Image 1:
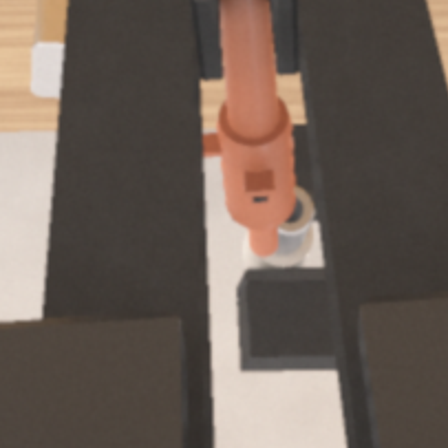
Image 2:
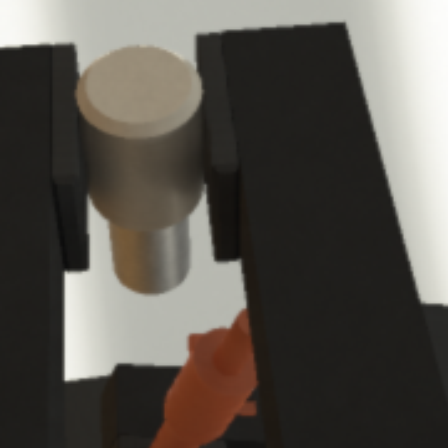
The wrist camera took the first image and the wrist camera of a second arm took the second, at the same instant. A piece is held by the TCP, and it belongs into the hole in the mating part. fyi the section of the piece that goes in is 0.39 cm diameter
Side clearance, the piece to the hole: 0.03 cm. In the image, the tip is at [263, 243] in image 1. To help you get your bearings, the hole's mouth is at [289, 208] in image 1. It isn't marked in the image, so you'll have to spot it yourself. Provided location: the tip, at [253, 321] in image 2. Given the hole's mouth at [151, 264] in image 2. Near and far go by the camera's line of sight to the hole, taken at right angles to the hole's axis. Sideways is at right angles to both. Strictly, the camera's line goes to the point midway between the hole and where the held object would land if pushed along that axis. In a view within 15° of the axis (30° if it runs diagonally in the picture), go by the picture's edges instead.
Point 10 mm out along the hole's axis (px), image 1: [297, 188]
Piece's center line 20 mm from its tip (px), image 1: [256, 155]
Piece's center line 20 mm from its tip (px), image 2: [209, 391]
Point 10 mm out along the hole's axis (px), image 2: [155, 319]
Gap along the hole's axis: 22.8 mm
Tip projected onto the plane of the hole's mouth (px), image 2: [256, 200]
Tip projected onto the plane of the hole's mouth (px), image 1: [249, 286]

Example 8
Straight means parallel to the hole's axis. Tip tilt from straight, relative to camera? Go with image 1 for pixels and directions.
11° toward the camera.

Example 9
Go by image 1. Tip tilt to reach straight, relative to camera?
11° away from the camera.

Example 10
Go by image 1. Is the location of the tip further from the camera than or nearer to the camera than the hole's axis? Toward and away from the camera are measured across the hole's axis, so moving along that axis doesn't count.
Nearer

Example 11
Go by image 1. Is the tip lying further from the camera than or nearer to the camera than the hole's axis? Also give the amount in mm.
13.0 mm nearer

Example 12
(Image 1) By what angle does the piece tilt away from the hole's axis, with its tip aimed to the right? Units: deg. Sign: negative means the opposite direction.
+12

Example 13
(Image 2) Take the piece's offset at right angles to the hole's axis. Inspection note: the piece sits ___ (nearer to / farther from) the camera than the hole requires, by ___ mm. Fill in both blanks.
Farther from, 7.7 mm

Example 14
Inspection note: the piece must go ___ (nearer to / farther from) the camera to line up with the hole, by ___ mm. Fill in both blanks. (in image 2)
Nearer to, 7.7 mm
